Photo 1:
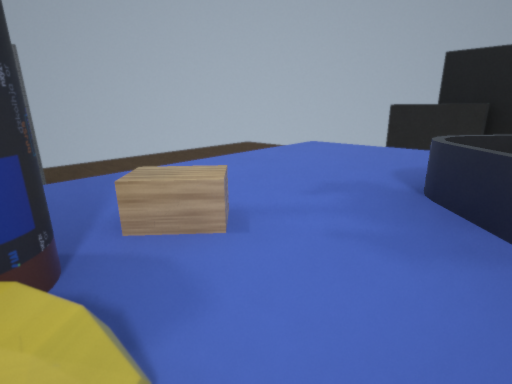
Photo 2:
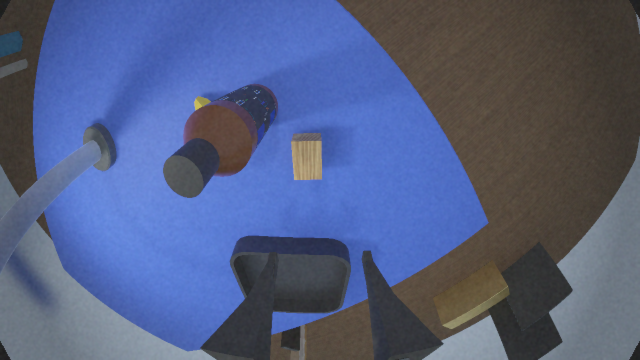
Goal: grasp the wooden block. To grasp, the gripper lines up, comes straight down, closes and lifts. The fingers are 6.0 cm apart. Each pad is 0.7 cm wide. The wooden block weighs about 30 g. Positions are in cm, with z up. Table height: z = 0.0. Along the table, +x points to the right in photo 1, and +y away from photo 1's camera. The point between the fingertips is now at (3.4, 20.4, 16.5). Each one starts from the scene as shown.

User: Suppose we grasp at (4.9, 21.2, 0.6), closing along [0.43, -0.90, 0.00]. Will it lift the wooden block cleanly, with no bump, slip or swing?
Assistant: No

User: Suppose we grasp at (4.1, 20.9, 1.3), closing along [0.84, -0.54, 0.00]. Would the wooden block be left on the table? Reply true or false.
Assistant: true

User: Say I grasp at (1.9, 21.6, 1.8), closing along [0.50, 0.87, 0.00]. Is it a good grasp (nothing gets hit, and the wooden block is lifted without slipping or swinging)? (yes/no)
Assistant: no

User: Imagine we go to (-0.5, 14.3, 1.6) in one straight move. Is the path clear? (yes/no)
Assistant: no

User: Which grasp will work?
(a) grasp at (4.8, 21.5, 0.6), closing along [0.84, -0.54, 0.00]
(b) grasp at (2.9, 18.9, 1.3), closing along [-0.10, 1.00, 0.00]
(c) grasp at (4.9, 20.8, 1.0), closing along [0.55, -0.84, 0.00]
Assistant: (b)

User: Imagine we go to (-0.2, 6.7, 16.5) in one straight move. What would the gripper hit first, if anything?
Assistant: Nothing

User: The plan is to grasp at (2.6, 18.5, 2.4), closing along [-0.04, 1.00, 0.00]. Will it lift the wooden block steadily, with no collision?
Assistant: Yes.

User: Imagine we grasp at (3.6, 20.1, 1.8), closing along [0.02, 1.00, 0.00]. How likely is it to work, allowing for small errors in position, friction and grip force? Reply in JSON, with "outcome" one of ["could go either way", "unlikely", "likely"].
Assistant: {"outcome": "could go either way"}

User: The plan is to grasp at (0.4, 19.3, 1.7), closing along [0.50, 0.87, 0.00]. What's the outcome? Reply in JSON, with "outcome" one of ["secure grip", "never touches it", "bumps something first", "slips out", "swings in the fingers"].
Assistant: {"outcome": "bumps something first"}
